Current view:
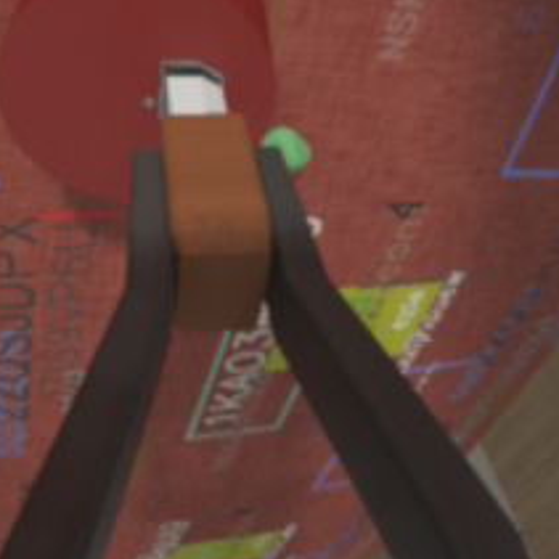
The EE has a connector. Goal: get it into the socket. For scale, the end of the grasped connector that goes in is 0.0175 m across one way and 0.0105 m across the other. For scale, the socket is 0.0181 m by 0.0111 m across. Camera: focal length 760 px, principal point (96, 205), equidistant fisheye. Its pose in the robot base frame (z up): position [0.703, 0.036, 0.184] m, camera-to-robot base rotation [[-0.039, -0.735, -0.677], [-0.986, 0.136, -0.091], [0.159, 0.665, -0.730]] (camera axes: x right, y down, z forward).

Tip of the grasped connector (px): (192, 112)
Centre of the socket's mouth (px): (191, 103)
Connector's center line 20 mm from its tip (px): (203, 178)
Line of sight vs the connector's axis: 36°
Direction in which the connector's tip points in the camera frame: [0.00, -0.68, 0.74]
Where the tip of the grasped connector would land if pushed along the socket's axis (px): (192, 106)

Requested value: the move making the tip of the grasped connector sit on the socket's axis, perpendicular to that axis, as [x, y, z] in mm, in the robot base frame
[0.7, 0.3, -0.1]

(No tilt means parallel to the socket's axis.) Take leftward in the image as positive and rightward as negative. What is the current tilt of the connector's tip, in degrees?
6°

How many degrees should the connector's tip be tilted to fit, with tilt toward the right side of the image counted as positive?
6°

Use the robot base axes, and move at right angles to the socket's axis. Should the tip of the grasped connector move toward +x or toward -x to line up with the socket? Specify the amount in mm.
1 mm +x

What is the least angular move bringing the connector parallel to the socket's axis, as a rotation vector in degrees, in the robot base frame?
[-6, 0, 0]

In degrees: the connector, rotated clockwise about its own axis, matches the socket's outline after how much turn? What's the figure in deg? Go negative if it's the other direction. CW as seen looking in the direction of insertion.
0

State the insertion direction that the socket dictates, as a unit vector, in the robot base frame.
[0.00, -0.27, -0.96]
